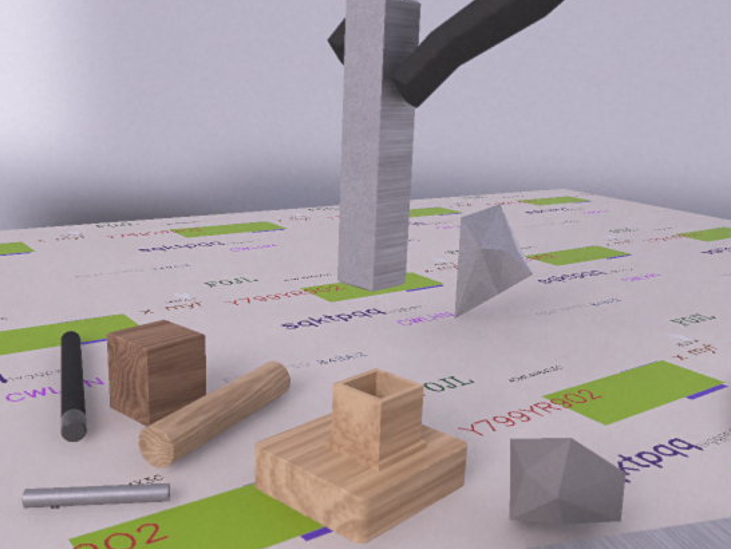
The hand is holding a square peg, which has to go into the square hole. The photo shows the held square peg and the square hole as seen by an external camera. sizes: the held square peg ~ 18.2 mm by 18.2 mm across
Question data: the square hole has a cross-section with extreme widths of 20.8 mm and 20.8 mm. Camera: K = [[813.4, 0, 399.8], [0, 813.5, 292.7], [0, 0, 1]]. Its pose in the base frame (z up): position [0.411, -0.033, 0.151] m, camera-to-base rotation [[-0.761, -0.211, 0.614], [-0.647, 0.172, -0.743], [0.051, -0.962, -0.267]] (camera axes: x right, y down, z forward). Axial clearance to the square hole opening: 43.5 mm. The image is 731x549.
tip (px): [371, 283]
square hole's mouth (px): [378, 384]
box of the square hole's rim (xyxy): [341, 371, 415, 398]
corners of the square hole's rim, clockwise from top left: [341, 383], [376, 371], [415, 385], [380, 398]
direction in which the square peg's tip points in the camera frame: [-0.05, 0.96, 0.27]
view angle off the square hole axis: 68 degrees
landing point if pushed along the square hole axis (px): [366, 390]

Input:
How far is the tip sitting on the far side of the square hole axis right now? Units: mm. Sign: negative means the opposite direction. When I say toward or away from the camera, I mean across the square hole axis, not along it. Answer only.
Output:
-7.3

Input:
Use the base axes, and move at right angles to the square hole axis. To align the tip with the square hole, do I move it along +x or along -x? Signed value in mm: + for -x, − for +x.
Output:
-1.4

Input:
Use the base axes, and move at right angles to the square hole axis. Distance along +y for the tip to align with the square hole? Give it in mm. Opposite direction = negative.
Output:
-8.5

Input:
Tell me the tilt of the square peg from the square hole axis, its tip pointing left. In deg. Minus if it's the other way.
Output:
0

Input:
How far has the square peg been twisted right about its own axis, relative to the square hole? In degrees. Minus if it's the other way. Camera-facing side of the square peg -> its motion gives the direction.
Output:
-1

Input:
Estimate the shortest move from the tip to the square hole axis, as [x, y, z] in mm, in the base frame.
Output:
[1.4, -8.5, 0.0]

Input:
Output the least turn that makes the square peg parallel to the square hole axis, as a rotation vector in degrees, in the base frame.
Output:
[0, 0, 0]
